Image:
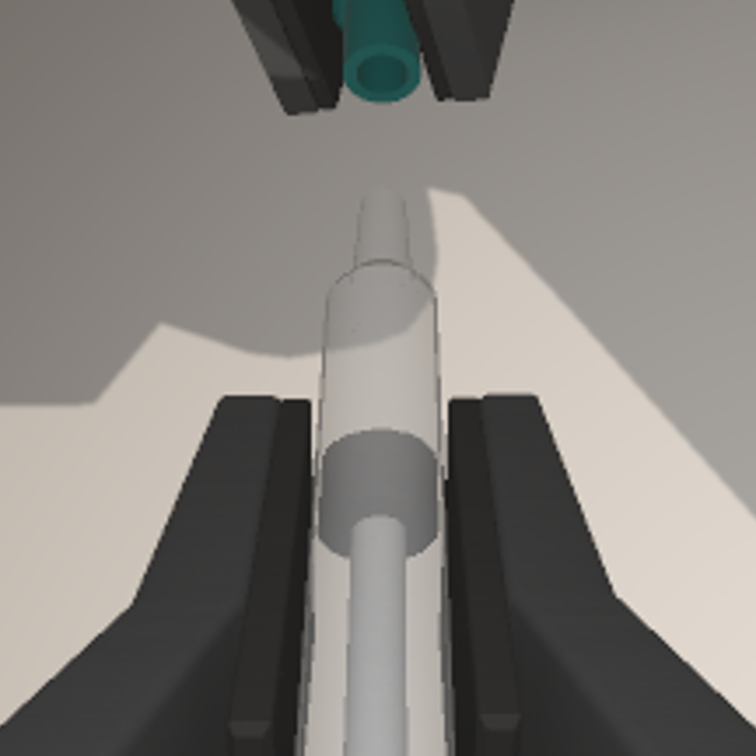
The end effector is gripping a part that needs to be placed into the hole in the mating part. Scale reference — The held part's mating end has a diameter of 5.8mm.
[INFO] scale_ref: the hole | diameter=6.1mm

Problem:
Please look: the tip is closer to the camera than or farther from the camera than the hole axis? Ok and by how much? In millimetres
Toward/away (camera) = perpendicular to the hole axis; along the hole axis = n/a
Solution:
0.0 mm
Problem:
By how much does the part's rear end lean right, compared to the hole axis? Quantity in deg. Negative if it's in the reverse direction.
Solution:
-1
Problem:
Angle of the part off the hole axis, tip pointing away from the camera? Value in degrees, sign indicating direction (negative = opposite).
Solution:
5
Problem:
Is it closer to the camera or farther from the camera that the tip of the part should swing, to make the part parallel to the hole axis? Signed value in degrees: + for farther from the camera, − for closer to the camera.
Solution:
-5
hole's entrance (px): (382, 74)
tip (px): (383, 204)
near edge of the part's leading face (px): (383, 187)
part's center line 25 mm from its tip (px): (380, 401)
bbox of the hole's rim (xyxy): [356, 54, 407, 93]
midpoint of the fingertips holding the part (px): (378, 520)
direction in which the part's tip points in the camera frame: [-0.05, -0.63, 0.77]
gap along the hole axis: 20.6 mm
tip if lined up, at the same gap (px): (383, 204)
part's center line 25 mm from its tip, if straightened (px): (385, 416)
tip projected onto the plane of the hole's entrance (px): (381, 74)
